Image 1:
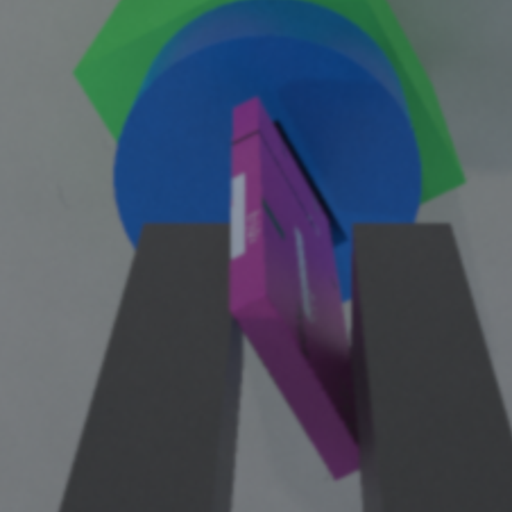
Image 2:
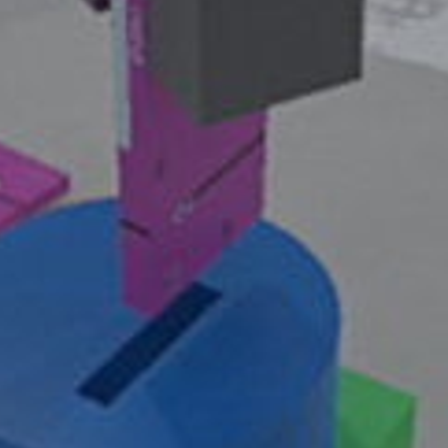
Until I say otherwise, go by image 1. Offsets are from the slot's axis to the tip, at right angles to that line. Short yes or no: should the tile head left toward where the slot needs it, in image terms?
No
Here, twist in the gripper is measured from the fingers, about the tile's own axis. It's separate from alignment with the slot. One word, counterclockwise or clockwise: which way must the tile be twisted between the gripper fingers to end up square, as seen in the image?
clockwise
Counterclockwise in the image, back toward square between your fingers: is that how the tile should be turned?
No
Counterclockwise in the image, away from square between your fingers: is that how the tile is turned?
Yes
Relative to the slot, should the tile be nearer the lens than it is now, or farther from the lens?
Farther
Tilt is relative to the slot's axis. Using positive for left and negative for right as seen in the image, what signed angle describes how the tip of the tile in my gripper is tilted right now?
4°
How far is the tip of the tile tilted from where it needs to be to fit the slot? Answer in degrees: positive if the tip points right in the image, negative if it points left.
-4°
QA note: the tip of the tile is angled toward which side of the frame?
Left
